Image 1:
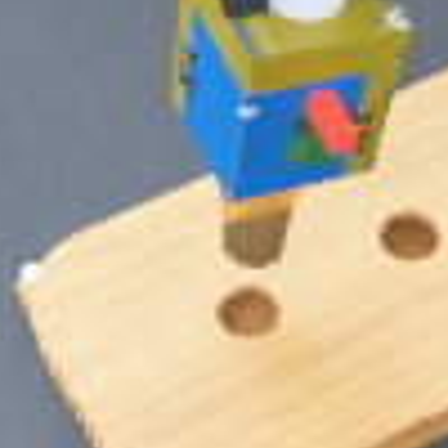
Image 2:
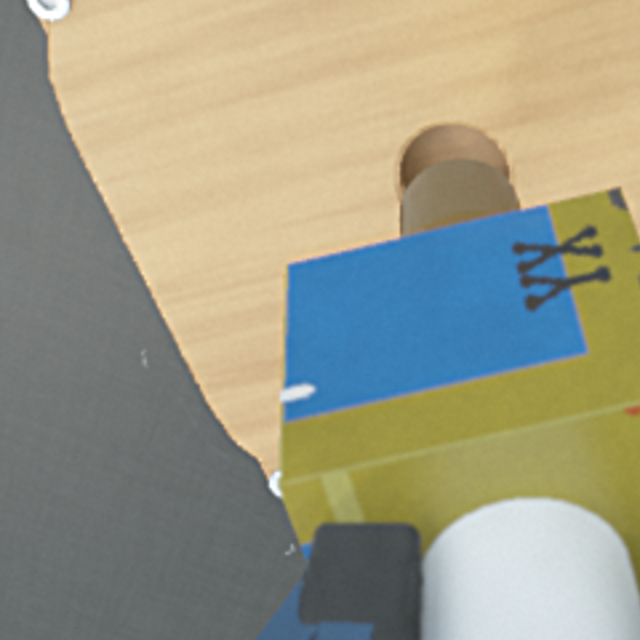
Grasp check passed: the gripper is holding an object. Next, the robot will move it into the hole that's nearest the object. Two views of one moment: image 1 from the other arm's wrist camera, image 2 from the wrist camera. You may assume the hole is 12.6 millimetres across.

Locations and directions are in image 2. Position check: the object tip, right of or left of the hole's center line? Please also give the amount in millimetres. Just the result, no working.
1.3 mm right

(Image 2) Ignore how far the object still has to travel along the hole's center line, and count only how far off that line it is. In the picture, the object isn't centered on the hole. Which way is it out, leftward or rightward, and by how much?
Rightward, 1.3 mm

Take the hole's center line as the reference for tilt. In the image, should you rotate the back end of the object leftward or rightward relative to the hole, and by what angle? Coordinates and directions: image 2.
Leftward, 10°

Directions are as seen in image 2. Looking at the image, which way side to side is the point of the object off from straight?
Left

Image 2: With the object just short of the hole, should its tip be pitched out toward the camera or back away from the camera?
Out toward the camera

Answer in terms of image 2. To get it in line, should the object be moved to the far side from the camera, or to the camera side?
To the far side from the camera, 4.1 mm.

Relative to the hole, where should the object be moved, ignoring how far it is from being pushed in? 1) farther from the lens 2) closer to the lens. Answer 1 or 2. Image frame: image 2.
1

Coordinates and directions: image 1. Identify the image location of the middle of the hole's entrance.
[249, 310]

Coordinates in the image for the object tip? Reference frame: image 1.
[252, 245]

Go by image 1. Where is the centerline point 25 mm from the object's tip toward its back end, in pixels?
[269, 149]

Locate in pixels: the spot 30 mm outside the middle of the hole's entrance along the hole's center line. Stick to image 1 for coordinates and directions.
[240, 212]

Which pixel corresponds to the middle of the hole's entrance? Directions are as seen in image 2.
[454, 181]

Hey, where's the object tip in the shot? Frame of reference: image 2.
[460, 215]

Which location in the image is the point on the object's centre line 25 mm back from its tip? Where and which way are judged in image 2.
[481, 339]

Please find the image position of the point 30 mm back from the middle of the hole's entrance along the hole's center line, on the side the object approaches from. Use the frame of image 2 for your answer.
[422, 318]

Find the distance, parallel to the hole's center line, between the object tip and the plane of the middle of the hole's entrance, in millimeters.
15.5 mm

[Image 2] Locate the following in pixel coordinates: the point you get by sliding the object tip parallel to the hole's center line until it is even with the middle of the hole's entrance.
[474, 150]

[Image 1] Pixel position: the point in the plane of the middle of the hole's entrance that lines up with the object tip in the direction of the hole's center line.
[256, 293]

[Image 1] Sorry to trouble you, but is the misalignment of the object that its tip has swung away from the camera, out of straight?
No

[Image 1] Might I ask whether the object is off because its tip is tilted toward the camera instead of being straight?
Yes
